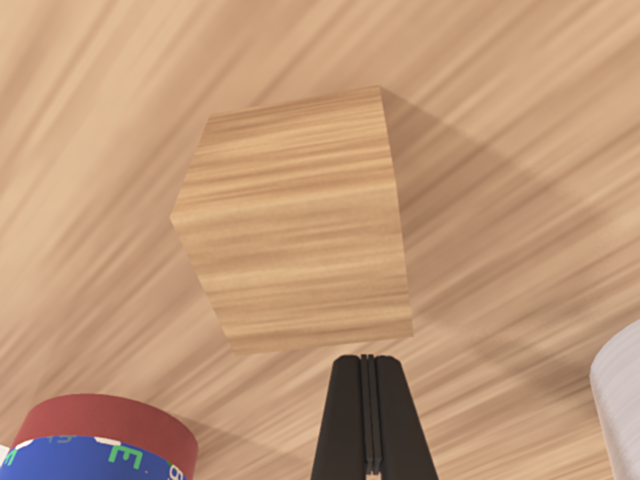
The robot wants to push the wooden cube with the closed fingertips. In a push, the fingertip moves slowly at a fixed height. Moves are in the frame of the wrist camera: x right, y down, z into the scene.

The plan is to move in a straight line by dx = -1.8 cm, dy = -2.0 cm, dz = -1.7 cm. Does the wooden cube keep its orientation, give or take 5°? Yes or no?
No

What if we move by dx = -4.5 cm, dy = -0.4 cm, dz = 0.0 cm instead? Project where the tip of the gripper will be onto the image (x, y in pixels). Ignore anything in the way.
(170, 342)

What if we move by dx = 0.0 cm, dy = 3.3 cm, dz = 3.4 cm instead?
(356, 447)

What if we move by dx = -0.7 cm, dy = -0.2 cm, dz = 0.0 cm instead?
(337, 351)

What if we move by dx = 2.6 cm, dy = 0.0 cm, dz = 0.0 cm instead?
(480, 361)
